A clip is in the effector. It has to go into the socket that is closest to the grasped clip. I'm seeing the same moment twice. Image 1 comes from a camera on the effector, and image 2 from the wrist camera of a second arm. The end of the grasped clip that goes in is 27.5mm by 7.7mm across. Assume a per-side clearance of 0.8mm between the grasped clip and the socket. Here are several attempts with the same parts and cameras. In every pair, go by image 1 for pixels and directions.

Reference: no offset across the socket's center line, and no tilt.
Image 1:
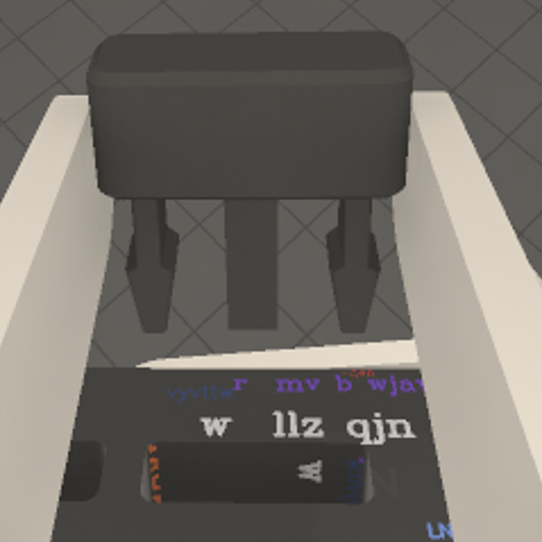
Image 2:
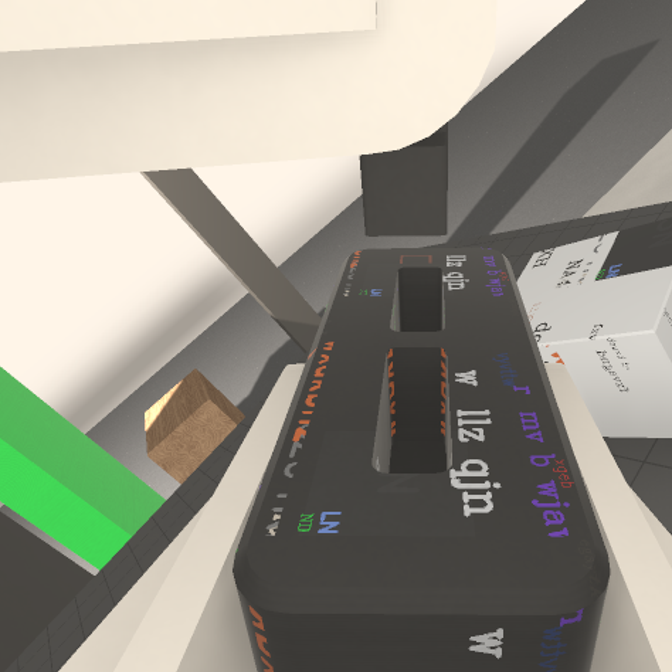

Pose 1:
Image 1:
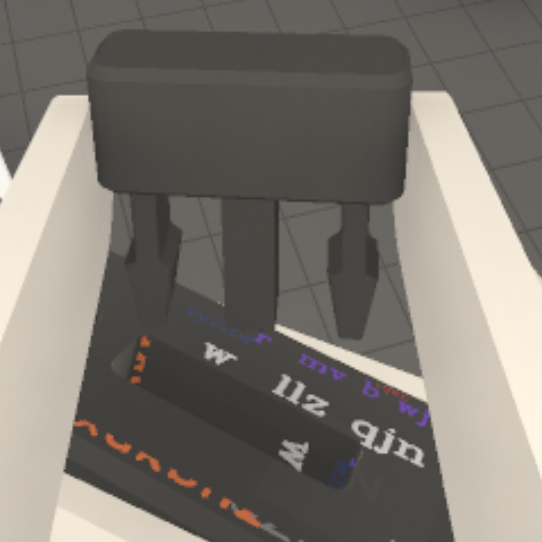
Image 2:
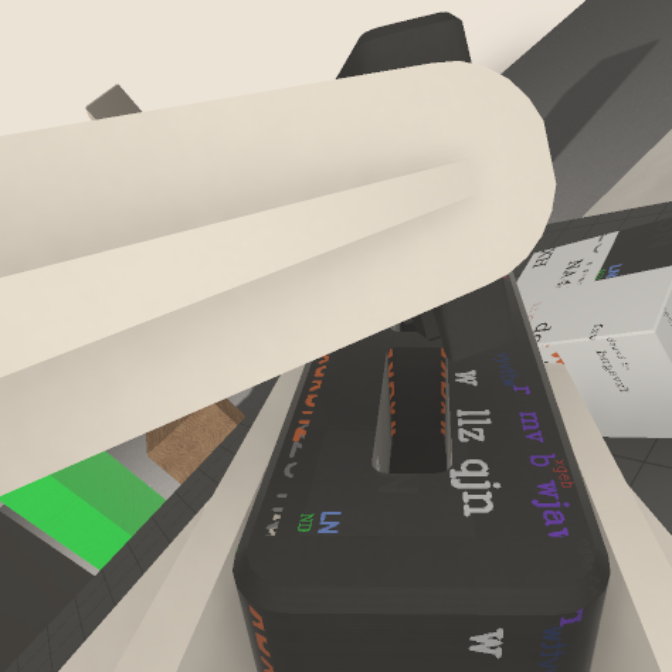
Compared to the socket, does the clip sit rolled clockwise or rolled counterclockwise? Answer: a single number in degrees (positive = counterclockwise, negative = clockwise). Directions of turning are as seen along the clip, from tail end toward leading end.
+18
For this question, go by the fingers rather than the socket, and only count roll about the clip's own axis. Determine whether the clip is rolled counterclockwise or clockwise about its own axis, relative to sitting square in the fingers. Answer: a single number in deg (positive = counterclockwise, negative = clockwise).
-5
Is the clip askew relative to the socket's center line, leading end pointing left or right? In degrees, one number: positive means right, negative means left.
+14
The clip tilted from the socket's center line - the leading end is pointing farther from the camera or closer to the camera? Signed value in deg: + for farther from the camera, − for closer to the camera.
+12

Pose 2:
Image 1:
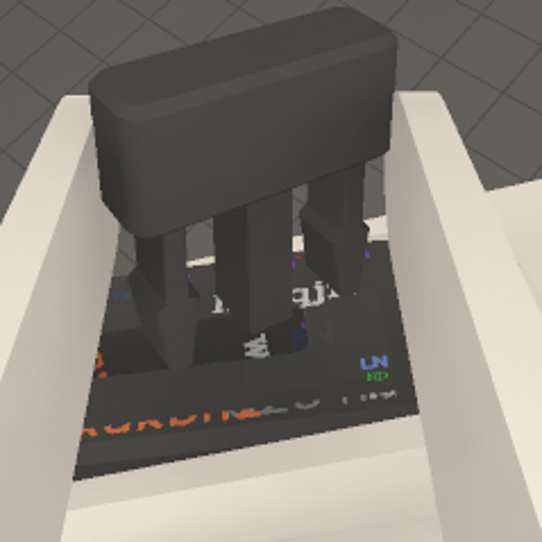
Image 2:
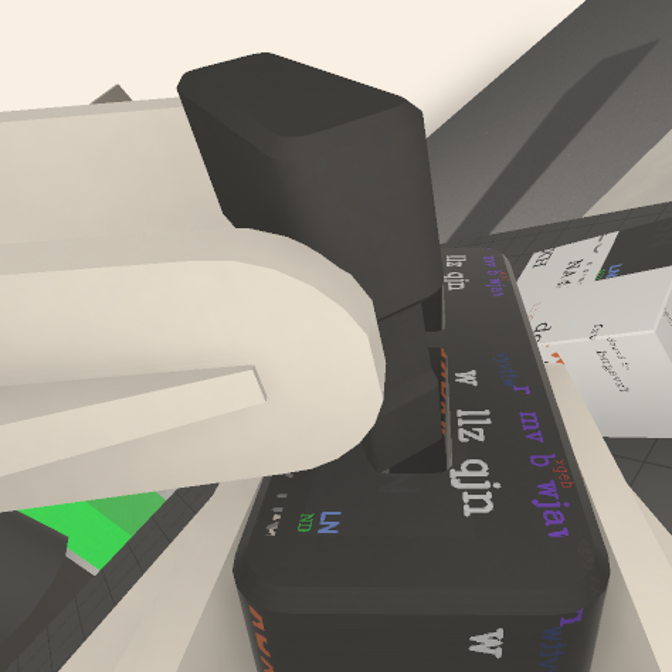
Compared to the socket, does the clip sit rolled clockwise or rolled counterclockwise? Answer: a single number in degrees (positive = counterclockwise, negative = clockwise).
+32
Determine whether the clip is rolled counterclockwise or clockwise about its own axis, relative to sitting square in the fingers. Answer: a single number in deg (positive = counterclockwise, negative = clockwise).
+32
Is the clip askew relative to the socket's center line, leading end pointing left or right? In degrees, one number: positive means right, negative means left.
-8
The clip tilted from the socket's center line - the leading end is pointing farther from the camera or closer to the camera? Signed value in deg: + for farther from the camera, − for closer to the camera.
+8

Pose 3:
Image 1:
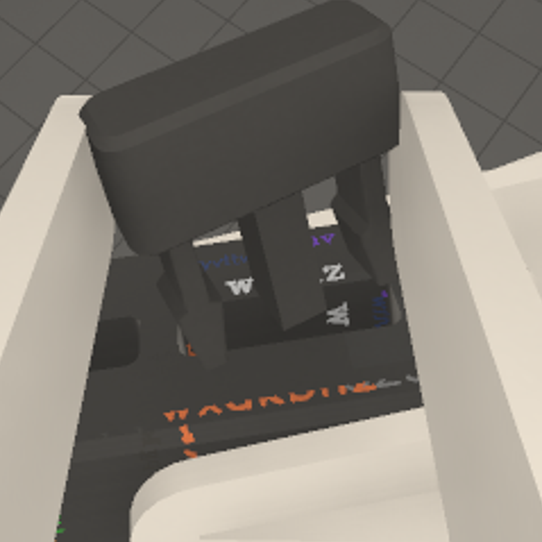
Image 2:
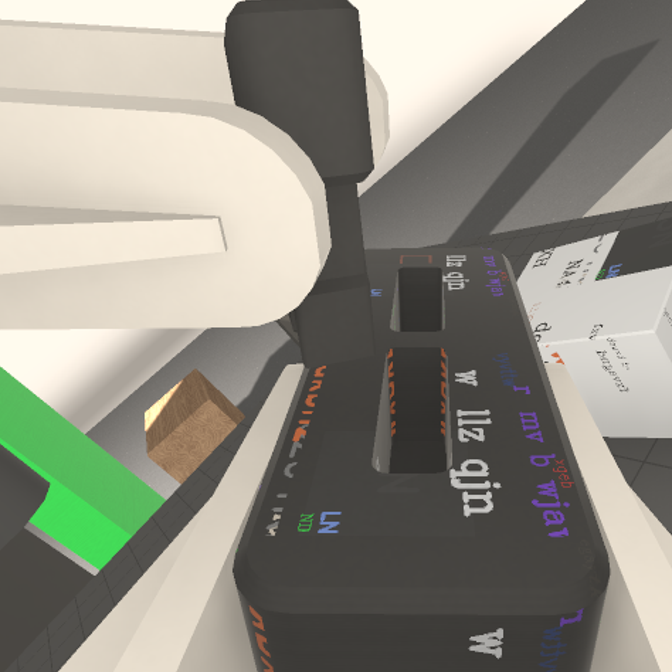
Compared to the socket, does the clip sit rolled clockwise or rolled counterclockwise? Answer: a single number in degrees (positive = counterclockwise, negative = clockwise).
+19
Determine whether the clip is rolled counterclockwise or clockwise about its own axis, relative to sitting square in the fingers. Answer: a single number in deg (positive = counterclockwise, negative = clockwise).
+25
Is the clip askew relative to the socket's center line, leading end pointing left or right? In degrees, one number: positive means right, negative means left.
+4
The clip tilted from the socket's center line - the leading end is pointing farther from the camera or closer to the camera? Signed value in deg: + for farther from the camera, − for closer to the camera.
+3

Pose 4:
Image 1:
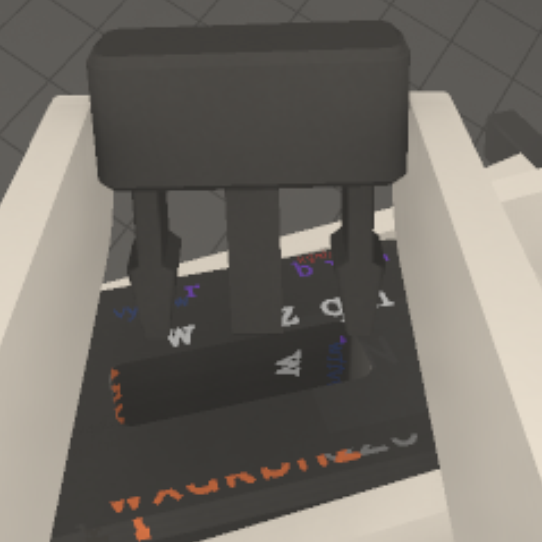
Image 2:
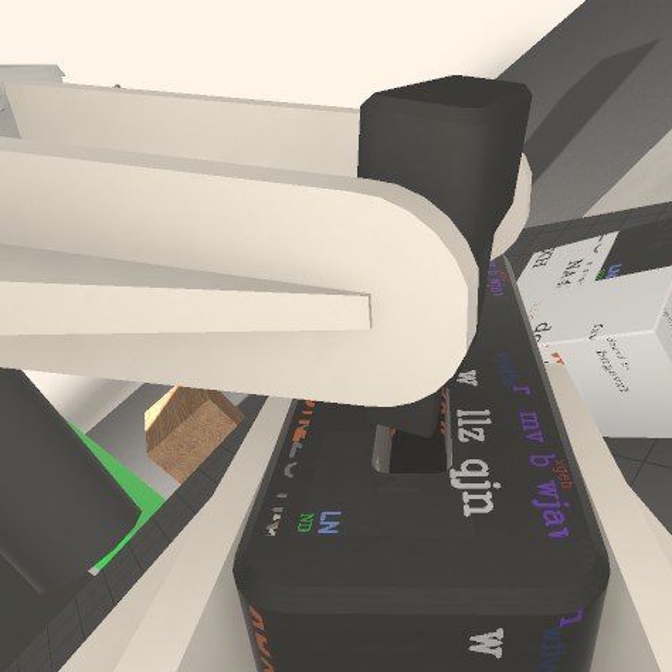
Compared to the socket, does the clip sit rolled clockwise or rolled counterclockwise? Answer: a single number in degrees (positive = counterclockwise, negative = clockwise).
-16
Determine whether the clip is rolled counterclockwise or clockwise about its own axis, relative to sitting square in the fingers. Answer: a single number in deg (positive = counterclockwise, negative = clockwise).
0
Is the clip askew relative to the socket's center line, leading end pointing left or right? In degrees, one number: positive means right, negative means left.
+1
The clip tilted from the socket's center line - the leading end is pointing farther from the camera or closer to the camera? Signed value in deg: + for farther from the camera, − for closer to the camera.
-7
